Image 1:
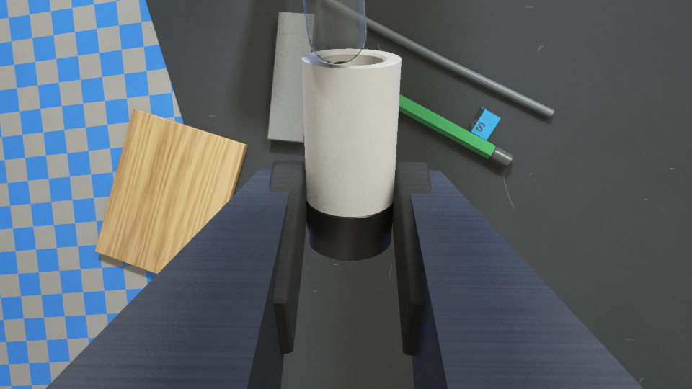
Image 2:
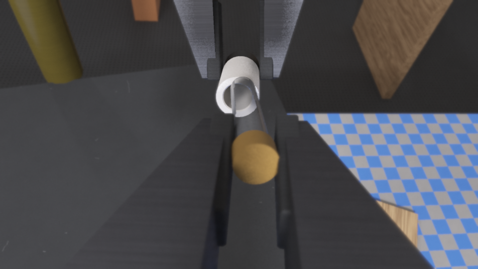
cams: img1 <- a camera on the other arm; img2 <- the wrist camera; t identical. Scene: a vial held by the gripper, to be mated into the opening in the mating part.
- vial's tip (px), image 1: (340, 62)
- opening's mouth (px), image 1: (351, 57)
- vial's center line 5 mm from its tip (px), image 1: (336, 31)
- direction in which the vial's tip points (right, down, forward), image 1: [0.10, 0.87, 0.48]
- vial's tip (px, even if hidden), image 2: (242, 85)
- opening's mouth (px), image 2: (237, 97)
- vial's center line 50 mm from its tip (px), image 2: (253, 149)
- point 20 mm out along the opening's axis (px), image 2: (234, 121)
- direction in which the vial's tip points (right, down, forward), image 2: [-0.05, -0.45, 0.89]
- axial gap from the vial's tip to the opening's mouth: 0.3 mm
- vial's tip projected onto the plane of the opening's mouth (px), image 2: (242, 85)
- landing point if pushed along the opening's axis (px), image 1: (340, 64)
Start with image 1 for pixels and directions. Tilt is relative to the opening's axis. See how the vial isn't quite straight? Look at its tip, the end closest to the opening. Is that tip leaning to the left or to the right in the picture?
Right
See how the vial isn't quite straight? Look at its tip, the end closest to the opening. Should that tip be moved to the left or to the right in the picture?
Left
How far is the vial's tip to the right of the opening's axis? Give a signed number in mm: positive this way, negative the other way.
-1.9
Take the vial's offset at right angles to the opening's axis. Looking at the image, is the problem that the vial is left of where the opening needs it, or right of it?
It's left of it.
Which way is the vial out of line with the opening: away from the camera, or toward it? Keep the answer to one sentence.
It is out of line toward the camera.
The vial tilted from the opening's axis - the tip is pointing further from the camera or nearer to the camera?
further
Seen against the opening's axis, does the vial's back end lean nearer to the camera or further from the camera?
nearer
